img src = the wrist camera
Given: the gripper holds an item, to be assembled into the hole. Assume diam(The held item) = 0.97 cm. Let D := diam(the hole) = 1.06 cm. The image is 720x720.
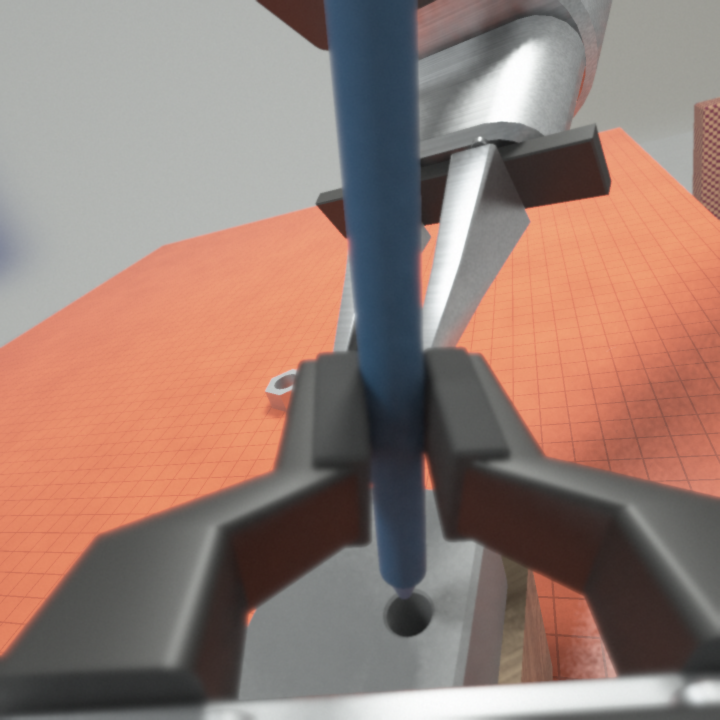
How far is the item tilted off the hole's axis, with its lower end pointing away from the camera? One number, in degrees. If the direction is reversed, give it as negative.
6
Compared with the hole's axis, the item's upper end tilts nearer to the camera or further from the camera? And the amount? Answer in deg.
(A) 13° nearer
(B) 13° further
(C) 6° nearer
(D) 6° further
C
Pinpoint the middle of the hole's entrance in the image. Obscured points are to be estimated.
(408, 612)
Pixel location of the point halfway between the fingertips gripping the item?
(391, 391)
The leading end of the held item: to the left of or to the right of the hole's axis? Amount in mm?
Right, 0.2 mm
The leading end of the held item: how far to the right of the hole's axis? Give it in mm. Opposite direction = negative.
0.2
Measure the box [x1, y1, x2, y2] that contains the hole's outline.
[385, 590, 431, 635]
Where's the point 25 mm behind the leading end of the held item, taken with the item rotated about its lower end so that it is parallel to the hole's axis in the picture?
(373, 522)
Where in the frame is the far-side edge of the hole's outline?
(400, 593)
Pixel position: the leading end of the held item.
(404, 600)
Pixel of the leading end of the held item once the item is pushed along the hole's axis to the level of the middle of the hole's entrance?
(409, 612)
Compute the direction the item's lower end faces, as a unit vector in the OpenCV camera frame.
[0.08, 0.84, 0.53]
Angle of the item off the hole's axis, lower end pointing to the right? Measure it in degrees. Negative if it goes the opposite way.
-11
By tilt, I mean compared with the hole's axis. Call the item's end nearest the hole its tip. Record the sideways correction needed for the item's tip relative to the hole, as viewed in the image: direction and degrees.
Right, 11°
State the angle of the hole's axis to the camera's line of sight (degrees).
35°
